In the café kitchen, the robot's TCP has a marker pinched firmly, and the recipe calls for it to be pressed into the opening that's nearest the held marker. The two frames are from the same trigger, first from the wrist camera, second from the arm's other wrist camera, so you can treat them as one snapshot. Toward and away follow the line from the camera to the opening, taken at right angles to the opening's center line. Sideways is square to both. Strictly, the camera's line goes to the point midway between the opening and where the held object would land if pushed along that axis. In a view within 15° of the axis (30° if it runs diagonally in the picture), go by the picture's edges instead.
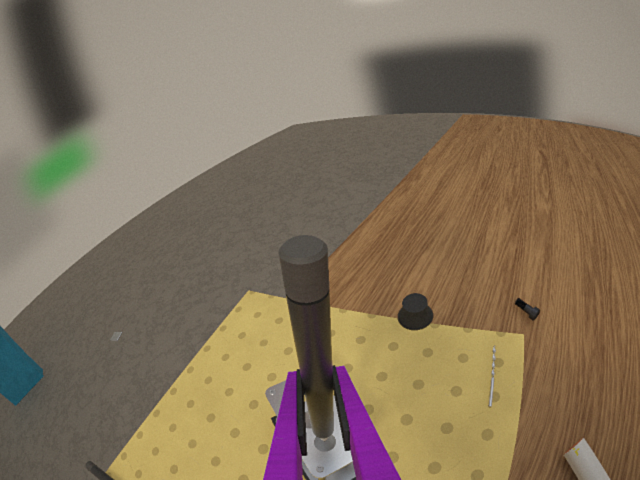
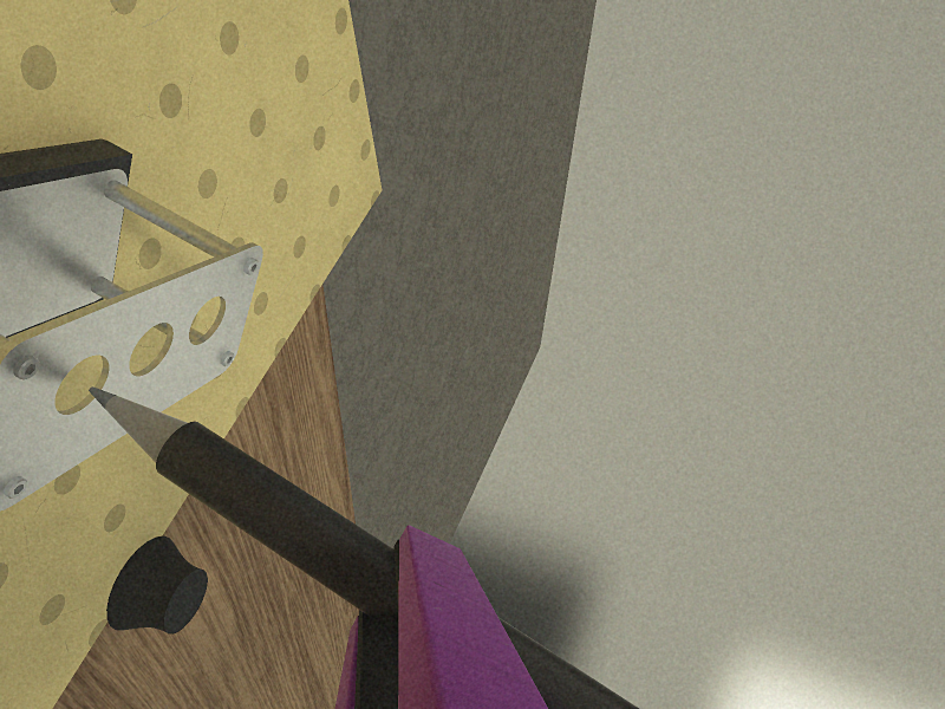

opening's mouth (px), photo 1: x=325, y=441
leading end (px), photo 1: x=324, y=440
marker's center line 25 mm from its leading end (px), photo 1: x=322, y=427
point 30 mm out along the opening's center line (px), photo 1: x=322, y=420
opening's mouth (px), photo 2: x=83, y=385
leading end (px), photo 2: x=91, y=389
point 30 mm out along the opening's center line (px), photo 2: x=210, y=461
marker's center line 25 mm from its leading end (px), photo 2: x=189, y=454
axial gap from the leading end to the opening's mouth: 2.0 mm
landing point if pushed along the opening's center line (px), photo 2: x=82, y=384
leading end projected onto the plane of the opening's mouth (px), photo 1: x=324, y=442

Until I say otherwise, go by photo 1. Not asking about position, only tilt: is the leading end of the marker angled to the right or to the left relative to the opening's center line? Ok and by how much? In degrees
0°

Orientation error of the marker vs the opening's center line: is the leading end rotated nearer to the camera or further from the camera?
further

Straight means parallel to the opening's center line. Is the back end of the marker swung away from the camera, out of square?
No

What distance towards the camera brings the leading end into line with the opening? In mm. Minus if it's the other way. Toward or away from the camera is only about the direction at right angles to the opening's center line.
-0.2
